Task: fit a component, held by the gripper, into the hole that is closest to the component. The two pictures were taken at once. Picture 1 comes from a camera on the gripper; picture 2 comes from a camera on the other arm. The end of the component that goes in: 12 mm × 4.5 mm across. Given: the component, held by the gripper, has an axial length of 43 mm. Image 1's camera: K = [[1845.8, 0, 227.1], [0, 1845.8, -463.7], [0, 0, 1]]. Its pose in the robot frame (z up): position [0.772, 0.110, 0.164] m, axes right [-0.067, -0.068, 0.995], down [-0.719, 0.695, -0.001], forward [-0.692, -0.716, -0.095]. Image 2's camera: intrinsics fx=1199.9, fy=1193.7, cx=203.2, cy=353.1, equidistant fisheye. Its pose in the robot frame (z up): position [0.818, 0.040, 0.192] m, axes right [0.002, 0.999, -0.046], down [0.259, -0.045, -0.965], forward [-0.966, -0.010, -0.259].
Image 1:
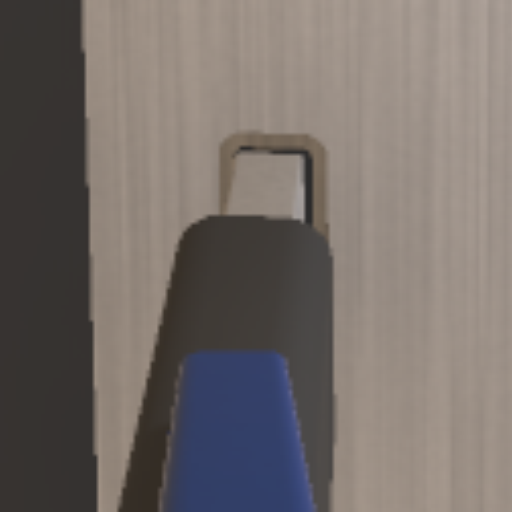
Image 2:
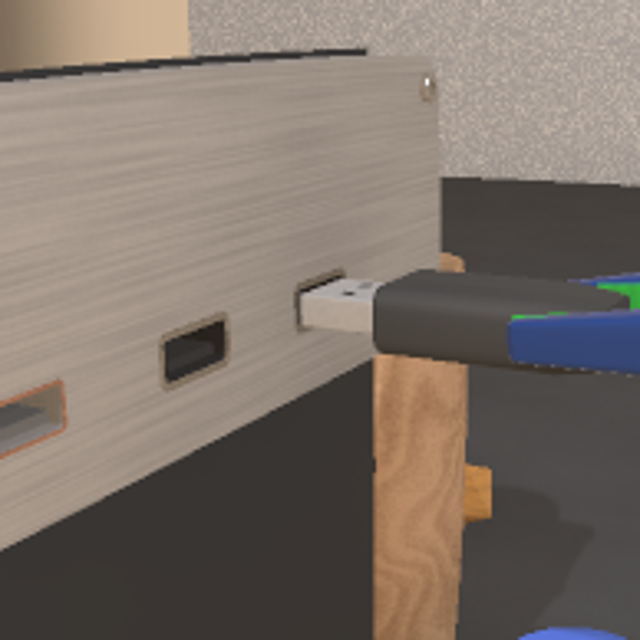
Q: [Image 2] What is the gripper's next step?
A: It's lined up and straight, so guide it straight in.

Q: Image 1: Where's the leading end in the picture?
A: (270, 236)

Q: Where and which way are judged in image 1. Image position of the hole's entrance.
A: (274, 236)

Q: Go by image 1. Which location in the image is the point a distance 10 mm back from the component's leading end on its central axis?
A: (258, 323)

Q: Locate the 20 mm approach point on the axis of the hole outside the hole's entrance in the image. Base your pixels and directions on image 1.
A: (249, 427)

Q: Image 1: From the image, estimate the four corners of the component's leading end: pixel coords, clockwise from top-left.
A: (235, 150), (303, 152), (305, 320), (238, 318)

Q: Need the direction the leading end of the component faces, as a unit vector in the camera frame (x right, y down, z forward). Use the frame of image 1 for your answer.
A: [0.09, -0.16, 0.98]

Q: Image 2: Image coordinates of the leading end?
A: (321, 301)

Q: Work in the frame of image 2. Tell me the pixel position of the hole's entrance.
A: (321, 299)

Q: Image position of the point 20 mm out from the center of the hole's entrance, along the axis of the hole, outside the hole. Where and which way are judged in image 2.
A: (452, 313)

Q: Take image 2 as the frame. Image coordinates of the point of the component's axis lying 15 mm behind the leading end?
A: (418, 311)

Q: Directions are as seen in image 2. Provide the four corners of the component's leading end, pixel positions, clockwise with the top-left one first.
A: (299, 294), (341, 278), (342, 308), (300, 326)

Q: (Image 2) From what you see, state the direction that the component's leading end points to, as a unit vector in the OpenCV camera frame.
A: [-0.82, -0.11, 0.56]

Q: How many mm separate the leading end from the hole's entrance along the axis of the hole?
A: 0.1 mm

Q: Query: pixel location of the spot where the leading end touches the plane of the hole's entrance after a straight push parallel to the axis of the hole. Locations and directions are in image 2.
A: (320, 301)

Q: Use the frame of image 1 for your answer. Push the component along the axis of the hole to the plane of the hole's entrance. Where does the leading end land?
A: (270, 234)
